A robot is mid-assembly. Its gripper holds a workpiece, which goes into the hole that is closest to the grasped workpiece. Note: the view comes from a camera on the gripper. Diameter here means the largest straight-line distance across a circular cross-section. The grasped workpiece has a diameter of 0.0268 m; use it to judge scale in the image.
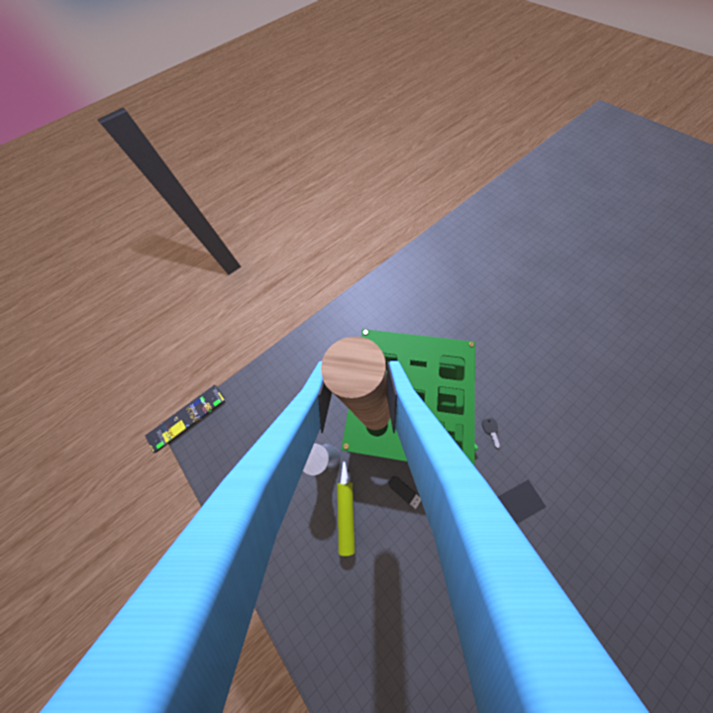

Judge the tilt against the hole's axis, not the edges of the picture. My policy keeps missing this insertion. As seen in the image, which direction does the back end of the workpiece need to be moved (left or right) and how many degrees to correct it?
Right, 4 degrees

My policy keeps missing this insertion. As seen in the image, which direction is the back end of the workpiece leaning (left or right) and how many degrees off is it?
Left, 4 degrees

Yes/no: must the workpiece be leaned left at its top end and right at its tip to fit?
no
